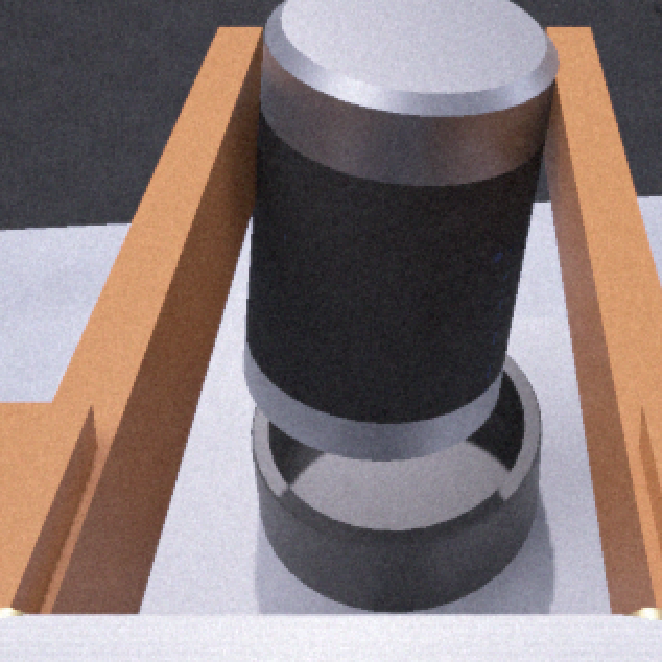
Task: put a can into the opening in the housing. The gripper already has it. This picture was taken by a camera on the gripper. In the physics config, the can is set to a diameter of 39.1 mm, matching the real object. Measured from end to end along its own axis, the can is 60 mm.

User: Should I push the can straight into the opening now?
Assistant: No. Tilt the can's back end 7 deg left and 6 deg towards the camera, pivoting on its lower end. Move the can 0.004 m right and 0.006 m away from the camera. Then push it straight in.

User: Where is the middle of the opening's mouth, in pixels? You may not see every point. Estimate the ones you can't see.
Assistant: (396, 419)

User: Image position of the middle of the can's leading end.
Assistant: (371, 376)

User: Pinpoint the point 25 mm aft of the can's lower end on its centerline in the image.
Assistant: (388, 242)

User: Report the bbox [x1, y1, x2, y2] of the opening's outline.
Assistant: [268, 326, 524, 529]

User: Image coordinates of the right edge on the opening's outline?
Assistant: (524, 412)

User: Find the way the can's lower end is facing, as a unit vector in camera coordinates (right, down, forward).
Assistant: [-0.12, 0.88, 0.45]

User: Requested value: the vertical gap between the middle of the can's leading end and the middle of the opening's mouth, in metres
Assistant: 0.018

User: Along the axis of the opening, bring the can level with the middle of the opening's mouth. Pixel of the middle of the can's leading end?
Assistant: (375, 452)

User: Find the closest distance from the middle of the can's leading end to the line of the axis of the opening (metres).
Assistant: 0.007
